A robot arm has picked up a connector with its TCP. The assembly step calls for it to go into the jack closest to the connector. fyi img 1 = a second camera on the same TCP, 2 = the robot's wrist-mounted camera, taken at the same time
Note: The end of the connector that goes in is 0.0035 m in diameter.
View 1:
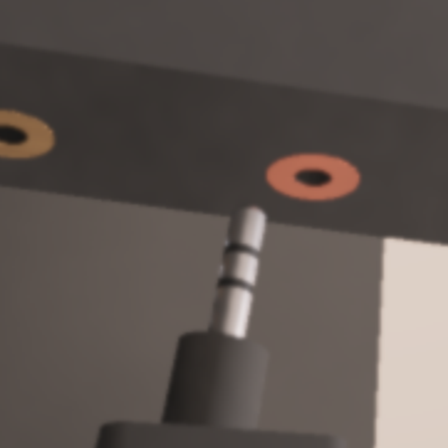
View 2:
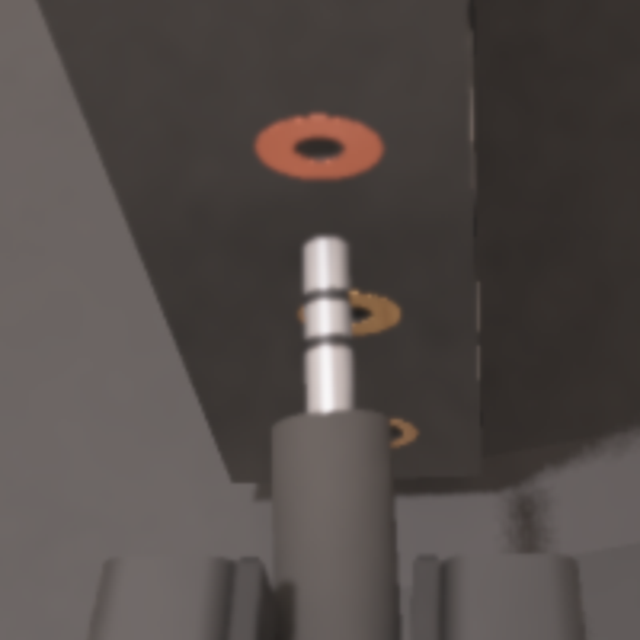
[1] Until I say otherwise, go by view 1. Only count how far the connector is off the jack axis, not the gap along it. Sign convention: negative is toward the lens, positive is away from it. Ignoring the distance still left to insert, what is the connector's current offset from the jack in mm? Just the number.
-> -0.9
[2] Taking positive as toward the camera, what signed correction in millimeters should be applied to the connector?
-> -0.9 mm
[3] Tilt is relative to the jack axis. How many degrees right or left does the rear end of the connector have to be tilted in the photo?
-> 6° right.
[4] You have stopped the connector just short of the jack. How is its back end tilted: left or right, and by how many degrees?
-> Left, 6°
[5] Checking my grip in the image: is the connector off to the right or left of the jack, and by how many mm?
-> Left, 6.3 mm
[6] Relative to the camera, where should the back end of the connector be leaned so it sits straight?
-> Toward the camera
